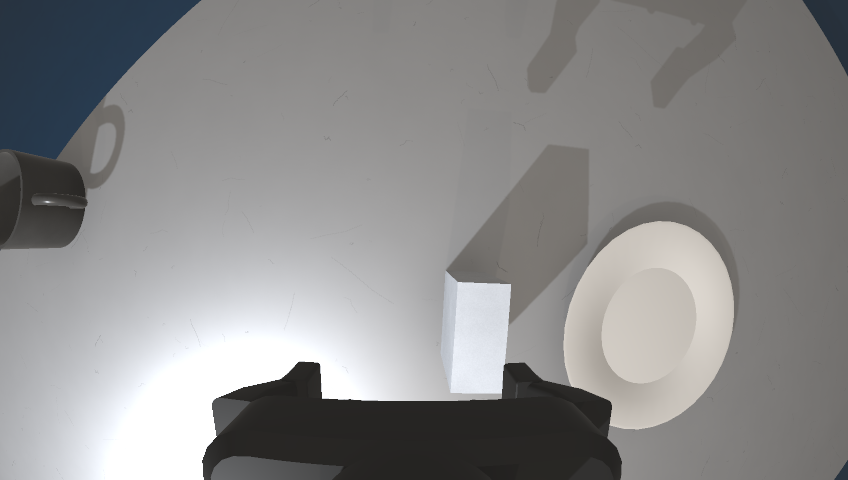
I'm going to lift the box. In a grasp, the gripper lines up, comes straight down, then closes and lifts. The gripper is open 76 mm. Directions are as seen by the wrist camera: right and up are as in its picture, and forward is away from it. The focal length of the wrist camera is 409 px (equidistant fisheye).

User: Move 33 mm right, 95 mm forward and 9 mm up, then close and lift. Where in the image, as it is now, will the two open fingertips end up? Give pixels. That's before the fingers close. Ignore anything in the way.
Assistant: (408, 319) and (525, 318)

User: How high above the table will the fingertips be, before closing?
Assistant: 58 mm

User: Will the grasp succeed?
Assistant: Yes

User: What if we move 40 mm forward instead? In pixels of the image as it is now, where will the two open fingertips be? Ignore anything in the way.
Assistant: (339, 357) and (487, 358)
